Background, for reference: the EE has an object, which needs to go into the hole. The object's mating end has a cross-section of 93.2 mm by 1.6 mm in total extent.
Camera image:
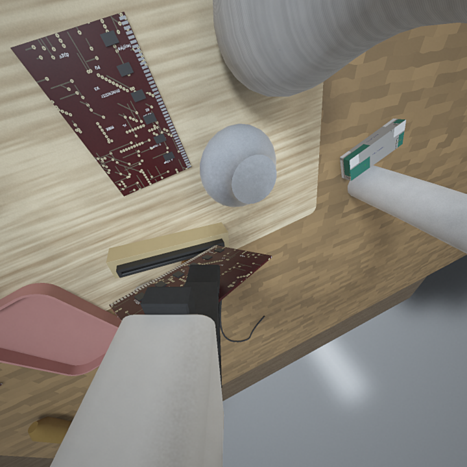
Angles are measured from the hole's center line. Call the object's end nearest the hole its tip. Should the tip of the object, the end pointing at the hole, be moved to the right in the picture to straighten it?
Yes

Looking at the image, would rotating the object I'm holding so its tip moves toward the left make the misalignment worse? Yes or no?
Yes

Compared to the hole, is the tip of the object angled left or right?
Left.

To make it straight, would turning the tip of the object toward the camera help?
Yes

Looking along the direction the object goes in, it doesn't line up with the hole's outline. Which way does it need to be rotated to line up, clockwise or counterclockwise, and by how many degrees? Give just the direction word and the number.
counterclockwise 2

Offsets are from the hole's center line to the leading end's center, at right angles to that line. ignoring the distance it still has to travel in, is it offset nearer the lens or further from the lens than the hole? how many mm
nearer the lens, 15.5 mm

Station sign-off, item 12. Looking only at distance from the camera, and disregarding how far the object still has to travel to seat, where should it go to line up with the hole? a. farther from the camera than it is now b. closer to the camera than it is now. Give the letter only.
a

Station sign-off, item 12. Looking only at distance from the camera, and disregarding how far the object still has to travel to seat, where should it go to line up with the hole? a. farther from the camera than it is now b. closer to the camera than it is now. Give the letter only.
a

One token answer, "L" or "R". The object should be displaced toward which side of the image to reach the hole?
R

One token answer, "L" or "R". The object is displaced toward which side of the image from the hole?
L
